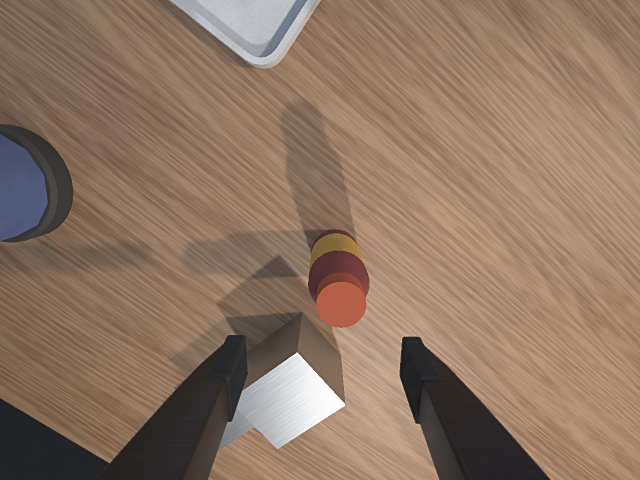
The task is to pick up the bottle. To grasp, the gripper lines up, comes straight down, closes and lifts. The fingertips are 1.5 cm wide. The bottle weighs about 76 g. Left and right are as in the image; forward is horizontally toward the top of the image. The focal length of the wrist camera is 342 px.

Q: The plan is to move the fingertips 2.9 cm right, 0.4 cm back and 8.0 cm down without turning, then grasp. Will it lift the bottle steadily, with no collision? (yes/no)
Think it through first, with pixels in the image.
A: Open fingertips: (322, 285) and (419, 286)
Their height above the table: 7.9 cm
Way in: a finger hits the bottle at (319, 314).
Answer: no
